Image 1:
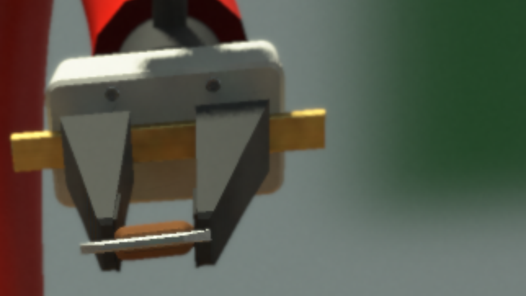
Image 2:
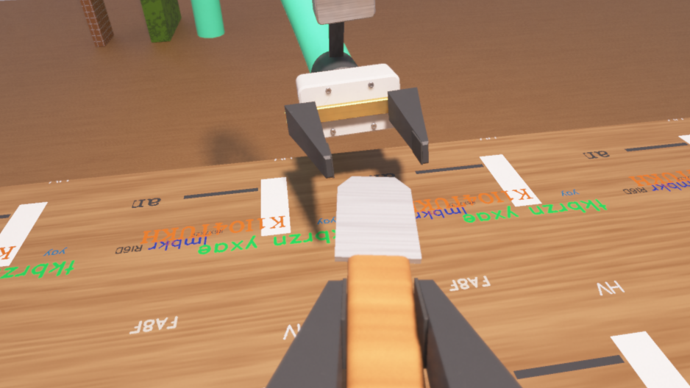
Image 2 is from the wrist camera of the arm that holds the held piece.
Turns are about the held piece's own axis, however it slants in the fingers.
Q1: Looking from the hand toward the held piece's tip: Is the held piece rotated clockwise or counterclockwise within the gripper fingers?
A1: Clockwise

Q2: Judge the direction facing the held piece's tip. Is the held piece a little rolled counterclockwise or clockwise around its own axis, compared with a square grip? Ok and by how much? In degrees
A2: Counterclockwise, 3 degrees

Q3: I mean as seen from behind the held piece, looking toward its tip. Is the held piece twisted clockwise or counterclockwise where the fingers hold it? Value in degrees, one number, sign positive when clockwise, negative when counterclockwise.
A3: 3

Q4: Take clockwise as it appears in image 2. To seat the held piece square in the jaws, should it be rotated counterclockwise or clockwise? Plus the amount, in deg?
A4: Counterclockwise, 3 degrees
